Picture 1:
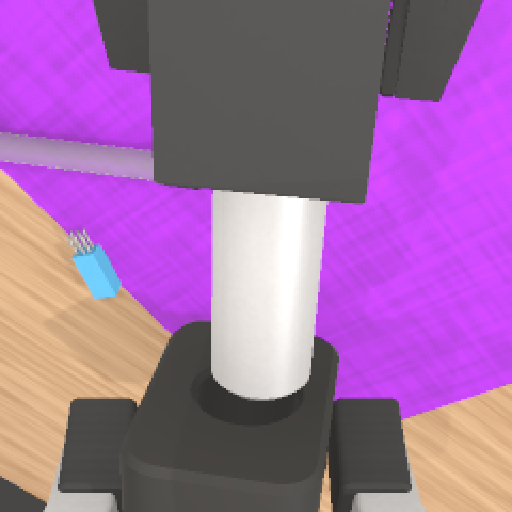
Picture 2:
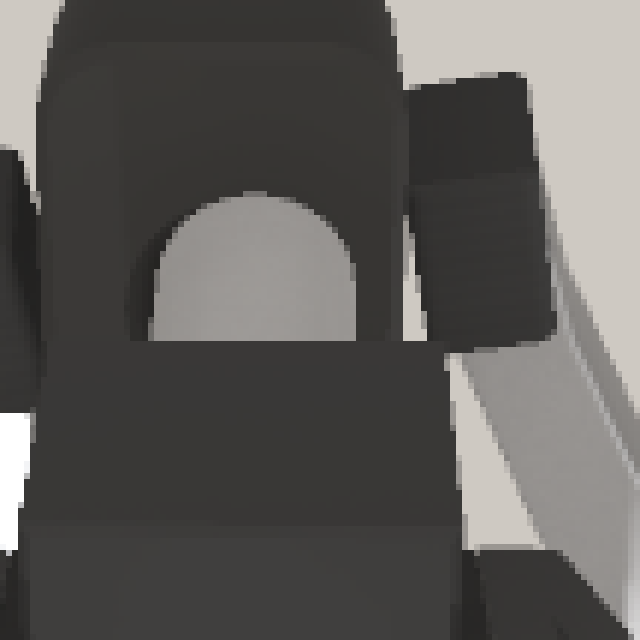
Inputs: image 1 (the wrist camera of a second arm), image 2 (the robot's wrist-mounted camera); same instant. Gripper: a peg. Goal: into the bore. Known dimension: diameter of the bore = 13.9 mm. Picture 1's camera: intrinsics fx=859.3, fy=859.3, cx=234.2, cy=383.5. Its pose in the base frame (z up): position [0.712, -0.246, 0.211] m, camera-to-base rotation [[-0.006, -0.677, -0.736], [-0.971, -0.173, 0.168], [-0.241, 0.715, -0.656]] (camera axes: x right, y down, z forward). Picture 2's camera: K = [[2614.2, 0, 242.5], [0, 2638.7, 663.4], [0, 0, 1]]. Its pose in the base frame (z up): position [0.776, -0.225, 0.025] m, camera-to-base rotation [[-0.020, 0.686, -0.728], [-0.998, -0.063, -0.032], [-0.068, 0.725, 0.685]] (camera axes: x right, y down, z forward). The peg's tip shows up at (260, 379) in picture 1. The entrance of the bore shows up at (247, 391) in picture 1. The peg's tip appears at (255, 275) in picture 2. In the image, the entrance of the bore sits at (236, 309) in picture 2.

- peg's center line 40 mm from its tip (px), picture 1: (275, 91)
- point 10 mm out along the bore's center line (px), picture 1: (251, 328)
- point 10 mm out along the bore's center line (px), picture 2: (235, 366)
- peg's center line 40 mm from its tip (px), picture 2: (245, 574)
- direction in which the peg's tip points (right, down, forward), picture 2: [0.02, -0.55, 0.84]
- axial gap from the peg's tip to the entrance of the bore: 0 mm
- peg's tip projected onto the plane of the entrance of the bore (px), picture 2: (255, 273)
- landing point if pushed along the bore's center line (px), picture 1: (259, 382)
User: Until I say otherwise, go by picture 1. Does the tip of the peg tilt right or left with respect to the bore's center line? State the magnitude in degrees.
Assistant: right, 1 degree
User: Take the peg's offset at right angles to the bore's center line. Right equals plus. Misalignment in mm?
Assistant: 2 mm
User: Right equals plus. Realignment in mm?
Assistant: -2 mm
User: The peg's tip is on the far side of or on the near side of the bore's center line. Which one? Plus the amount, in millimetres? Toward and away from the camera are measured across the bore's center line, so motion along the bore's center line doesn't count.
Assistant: far side, 2 mm
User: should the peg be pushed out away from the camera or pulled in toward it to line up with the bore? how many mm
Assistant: pulled in toward the camera, 2 mm
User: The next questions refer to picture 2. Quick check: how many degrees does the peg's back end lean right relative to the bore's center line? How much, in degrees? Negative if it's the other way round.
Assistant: -1
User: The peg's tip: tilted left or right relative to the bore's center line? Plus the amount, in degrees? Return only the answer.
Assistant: right, 1 degree
